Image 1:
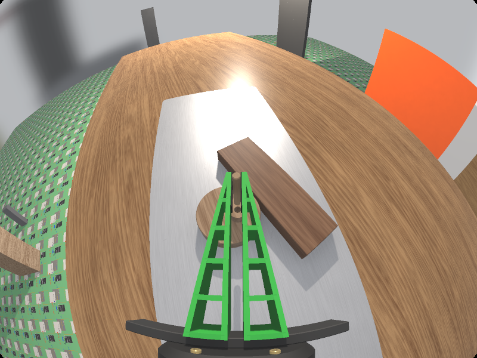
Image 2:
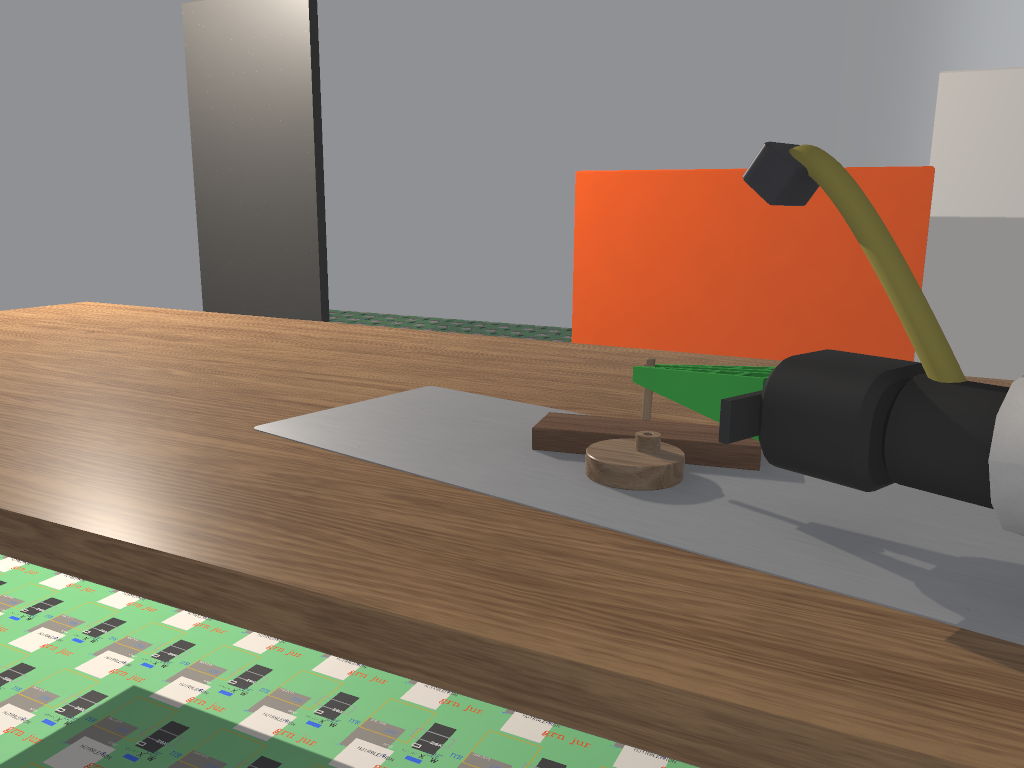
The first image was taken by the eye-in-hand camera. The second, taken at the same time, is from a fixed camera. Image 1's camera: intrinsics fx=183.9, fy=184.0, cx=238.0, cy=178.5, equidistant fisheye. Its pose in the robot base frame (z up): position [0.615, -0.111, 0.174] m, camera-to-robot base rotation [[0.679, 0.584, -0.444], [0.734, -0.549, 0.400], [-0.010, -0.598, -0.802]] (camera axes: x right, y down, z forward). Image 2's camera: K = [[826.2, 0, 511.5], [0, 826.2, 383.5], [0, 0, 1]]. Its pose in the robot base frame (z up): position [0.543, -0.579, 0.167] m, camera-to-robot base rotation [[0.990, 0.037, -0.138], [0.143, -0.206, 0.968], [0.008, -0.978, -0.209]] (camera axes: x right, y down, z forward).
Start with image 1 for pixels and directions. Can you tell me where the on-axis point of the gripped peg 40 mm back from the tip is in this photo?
(236, 175)

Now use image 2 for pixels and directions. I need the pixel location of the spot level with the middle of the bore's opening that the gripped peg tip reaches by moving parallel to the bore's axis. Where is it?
(645, 433)

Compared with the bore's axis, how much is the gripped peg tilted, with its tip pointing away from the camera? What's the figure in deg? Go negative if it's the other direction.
2

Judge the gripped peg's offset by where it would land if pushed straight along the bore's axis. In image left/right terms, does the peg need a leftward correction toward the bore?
No

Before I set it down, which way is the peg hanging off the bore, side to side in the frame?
Left

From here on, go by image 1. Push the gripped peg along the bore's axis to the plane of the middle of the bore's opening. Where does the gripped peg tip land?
(237, 207)

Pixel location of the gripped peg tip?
(237, 202)

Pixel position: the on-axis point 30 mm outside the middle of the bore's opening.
(237, 191)

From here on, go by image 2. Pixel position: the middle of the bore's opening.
(648, 434)

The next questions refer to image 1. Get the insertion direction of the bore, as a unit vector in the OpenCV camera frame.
[0.01, 0.60, 0.80]

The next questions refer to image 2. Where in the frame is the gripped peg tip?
(646, 419)

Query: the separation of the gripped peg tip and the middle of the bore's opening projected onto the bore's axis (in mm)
9 mm

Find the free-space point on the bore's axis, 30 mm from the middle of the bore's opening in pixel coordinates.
(650, 388)

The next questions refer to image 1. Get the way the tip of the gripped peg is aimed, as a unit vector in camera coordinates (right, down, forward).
[0.01, 0.56, 0.83]

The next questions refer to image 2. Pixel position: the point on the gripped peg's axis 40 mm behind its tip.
(650, 358)

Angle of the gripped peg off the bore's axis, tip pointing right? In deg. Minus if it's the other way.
-2

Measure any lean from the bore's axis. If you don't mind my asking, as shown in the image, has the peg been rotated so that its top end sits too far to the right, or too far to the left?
Its top end sits 2° too far to the right.

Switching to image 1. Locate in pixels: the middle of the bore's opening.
(237, 209)

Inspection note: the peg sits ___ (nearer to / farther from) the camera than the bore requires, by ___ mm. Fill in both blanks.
Farther from, 2 mm
